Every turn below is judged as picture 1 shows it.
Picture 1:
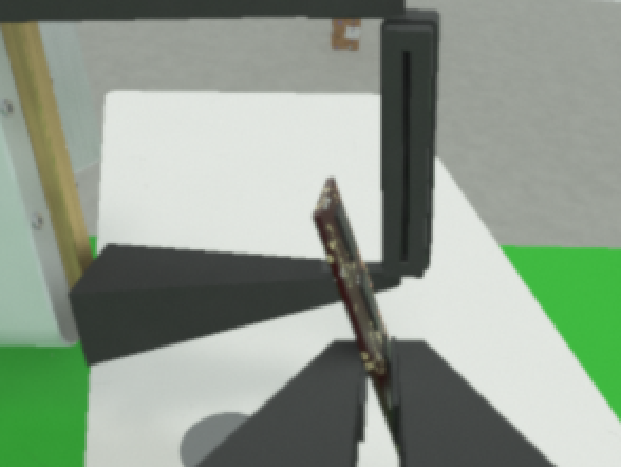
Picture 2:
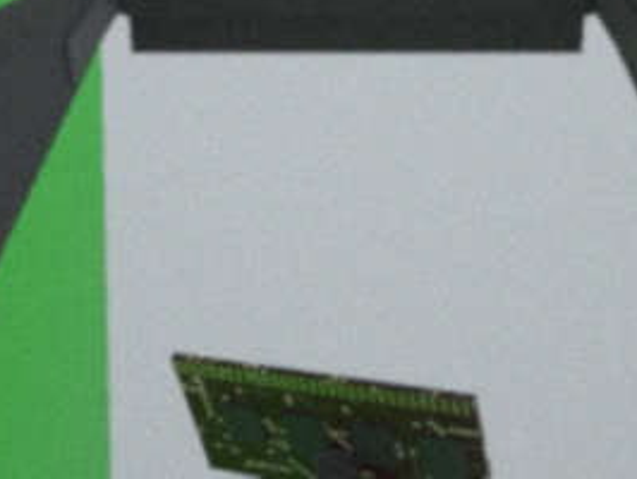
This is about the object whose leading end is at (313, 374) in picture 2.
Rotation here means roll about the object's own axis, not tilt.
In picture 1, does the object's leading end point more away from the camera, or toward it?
away

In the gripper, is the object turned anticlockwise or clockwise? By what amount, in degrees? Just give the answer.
anticlockwise, 18 deg
